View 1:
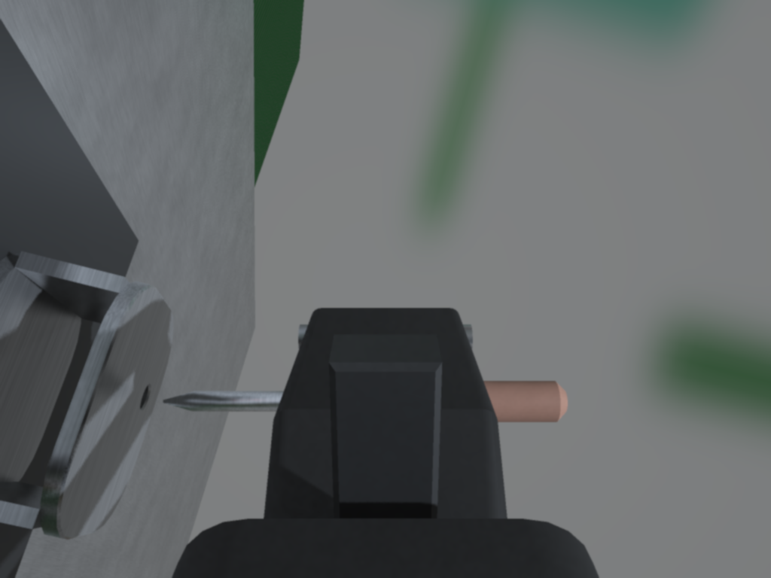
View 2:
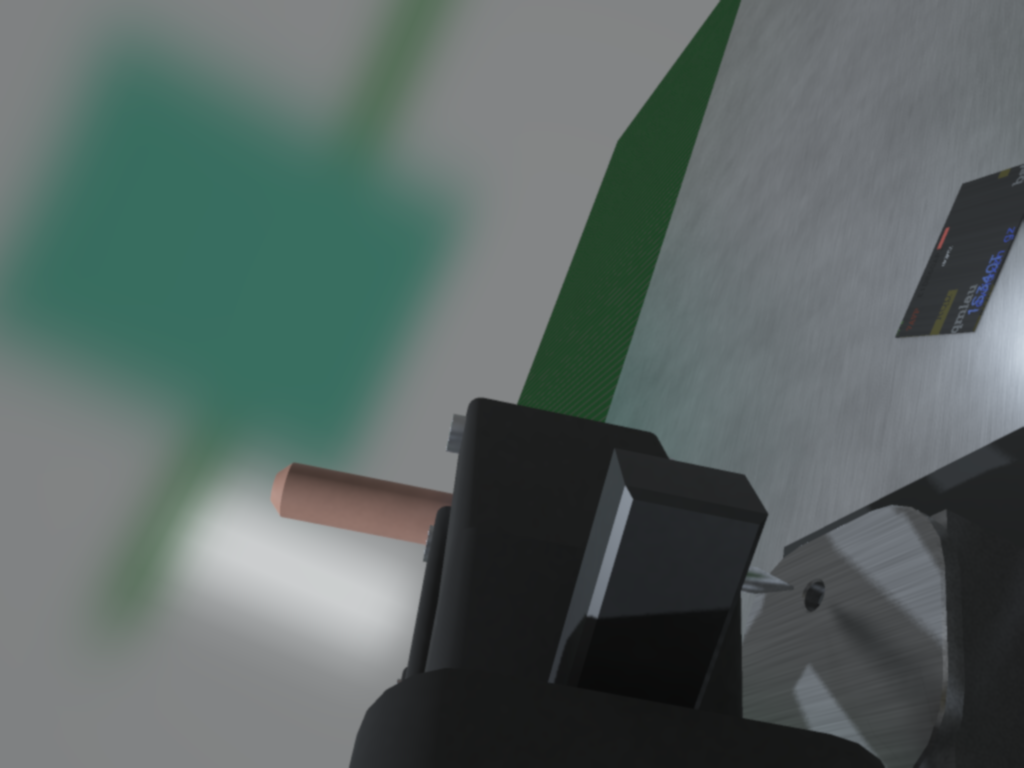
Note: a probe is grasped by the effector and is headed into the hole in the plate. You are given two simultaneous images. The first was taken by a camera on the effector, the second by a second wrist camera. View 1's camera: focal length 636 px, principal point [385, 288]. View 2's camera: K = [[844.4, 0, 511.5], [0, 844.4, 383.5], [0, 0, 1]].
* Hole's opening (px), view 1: [145, 397]
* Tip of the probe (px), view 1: [163, 401]
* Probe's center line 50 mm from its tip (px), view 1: [400, 401]
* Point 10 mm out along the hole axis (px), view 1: [192, 408]
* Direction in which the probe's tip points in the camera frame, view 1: [-1.00, 0.00, 0.00]
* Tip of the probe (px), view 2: [793, 588]
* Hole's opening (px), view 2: [812, 595]
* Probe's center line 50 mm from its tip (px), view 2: [493, 529]
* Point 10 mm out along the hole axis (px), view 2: [761, 571]
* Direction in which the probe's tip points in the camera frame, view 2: [0.98, 0.20, 0.07]
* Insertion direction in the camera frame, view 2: [0.89, 0.43, 0.16]
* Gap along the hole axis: 3.8 mm
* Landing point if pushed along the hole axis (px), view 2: [812, 597]
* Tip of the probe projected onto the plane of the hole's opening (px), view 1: [145, 397]
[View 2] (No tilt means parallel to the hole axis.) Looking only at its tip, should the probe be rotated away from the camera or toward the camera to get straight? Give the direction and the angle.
Away from the camera, 6°
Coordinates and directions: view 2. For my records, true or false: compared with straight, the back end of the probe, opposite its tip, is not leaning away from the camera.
False
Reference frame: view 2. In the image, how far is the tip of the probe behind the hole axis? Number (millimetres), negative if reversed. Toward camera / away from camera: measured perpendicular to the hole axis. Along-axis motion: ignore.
-0.2
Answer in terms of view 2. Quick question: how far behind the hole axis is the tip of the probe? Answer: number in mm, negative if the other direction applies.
-0.2
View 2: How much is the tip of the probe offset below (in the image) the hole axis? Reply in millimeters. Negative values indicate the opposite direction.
+0.3
